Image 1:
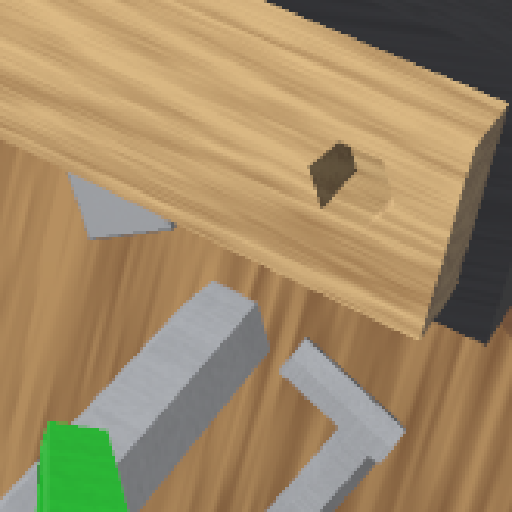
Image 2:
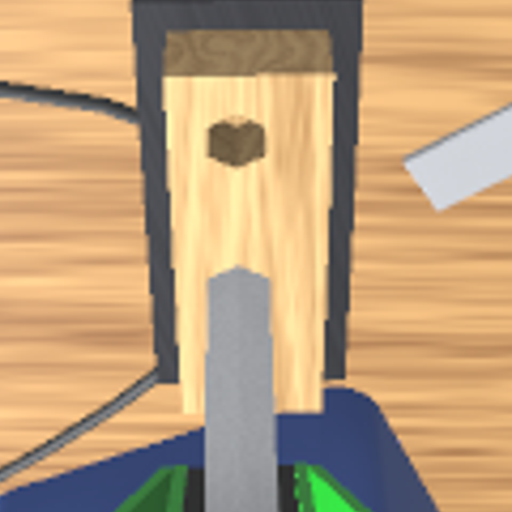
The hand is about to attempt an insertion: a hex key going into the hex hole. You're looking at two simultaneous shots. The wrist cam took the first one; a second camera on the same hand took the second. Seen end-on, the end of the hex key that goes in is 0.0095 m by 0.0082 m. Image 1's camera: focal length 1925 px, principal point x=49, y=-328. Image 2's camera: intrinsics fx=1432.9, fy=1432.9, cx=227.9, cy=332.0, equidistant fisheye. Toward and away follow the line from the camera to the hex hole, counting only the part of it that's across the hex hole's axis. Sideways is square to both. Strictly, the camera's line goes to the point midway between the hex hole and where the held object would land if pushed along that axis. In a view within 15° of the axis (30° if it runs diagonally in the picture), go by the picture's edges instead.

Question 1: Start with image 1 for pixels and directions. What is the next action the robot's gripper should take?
It's lined up and straight, so slide it straight in.
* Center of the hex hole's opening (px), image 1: x=351, y=185
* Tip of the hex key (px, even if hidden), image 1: x=228, y=324
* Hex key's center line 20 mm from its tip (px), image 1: x=134, y=431
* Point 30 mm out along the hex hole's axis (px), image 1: x=242, y=310
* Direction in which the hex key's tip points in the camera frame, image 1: [0.49, -0.18, 0.85]
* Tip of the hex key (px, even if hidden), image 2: x=238, y=289
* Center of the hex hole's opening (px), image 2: x=236, y=141
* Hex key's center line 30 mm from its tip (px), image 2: x=240, y=460
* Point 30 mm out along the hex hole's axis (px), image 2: x=238, y=273
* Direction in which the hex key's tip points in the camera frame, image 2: [0.00, -0.68, 0.73]
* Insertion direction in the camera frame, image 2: [0.00, -0.68, 0.73]
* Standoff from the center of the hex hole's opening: 33.1 mm
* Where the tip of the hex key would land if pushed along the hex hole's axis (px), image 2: x=236, y=142
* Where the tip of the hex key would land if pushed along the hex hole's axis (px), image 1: x=350, y=185
